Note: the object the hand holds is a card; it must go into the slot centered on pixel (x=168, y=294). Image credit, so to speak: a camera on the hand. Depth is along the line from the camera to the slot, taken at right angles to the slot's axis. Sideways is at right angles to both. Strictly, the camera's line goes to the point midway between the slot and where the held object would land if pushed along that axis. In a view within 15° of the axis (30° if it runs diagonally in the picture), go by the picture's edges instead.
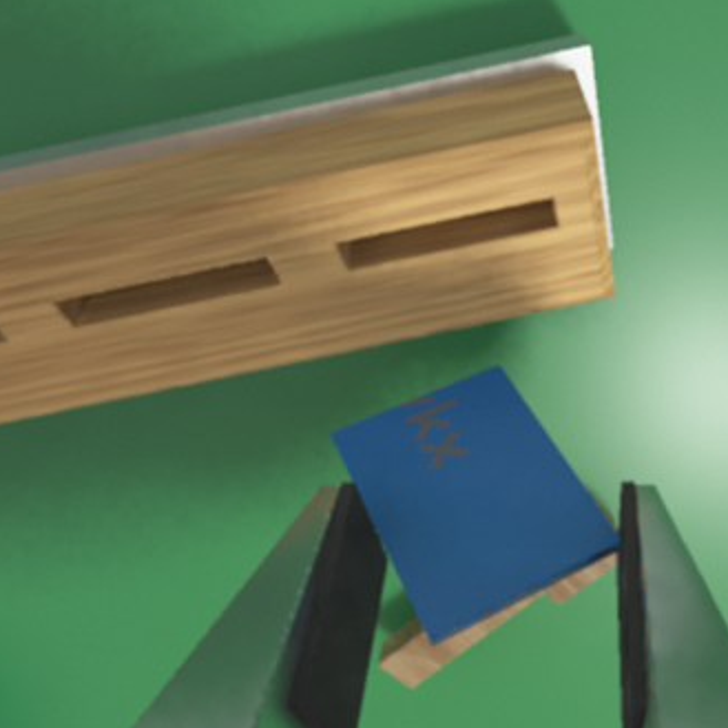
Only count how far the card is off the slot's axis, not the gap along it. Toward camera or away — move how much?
4.0 mm toward the camera.
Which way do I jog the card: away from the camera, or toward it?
toward
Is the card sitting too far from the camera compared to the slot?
Yes
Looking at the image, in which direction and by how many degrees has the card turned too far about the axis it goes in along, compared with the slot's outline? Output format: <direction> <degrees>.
clockwise 6
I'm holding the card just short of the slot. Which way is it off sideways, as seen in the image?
Right.
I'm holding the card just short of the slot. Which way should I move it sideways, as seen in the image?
Left.
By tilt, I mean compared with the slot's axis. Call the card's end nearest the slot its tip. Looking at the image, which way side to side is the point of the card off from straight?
Left
